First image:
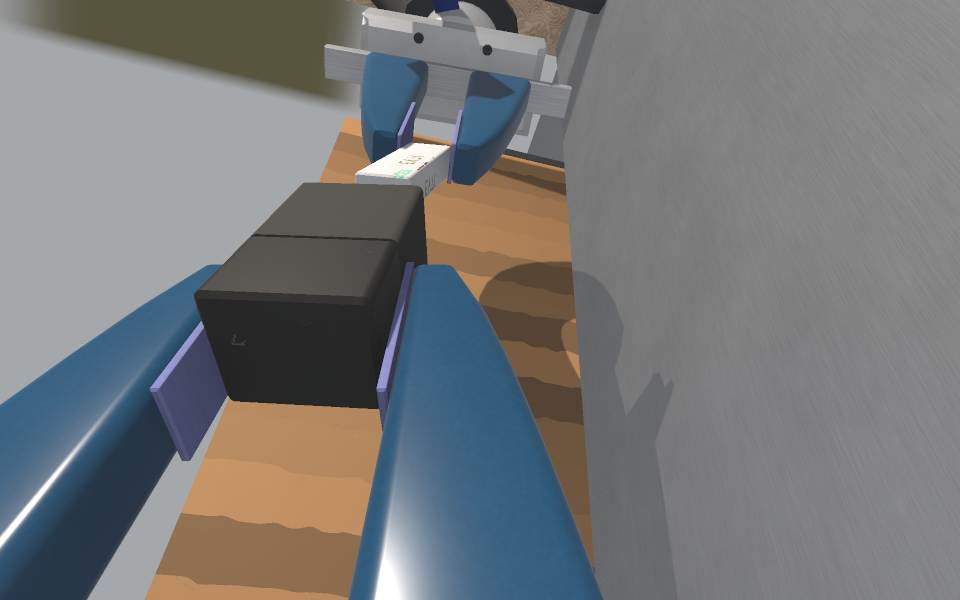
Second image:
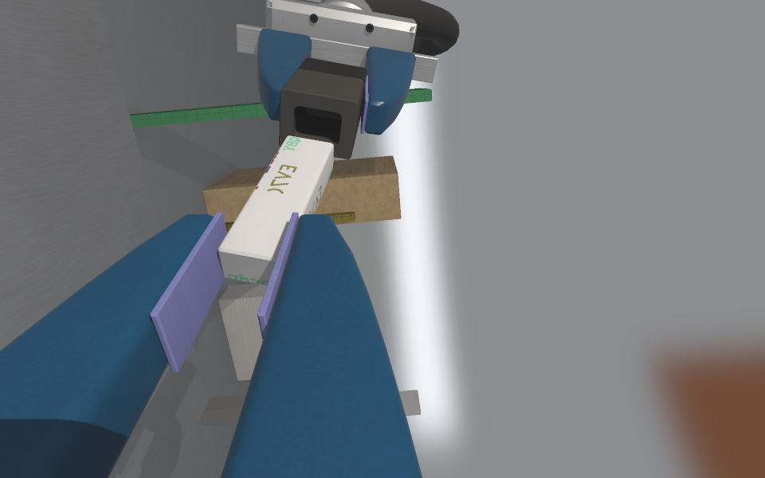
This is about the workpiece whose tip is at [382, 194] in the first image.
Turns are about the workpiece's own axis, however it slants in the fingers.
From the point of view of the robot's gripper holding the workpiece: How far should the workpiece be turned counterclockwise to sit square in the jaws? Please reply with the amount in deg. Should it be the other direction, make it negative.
+6
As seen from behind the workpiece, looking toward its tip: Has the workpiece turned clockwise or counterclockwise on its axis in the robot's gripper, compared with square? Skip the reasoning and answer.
Clockwise
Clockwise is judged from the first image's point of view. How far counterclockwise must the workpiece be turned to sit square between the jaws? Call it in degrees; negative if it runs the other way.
-6
